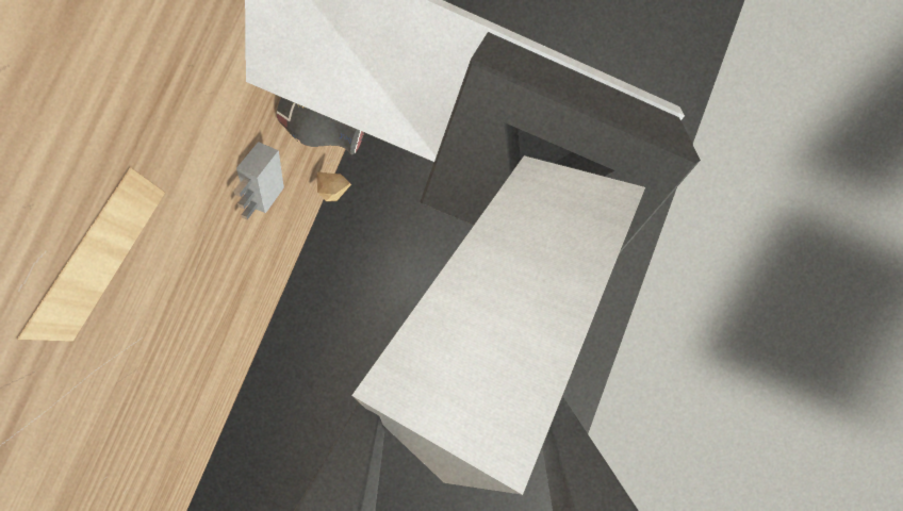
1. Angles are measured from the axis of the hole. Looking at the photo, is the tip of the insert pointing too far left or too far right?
It's pointing too far right.

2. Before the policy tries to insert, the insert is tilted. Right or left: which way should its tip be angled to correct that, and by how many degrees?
Left, 18 degrees

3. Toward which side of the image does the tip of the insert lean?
Right

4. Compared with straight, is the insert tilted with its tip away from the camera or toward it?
It's tilted with its tip toward the camera.

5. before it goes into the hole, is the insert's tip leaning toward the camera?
yes

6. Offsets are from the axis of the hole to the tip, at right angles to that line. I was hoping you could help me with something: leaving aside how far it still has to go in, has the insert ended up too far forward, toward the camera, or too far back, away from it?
back

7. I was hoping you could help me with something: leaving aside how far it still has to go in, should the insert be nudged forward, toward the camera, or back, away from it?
forward

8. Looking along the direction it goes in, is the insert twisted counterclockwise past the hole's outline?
Yes.

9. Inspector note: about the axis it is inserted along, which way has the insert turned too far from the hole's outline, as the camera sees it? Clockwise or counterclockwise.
counterclockwise

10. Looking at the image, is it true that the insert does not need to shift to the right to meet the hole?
Yes

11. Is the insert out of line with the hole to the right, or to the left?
right

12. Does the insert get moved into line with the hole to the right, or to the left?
left
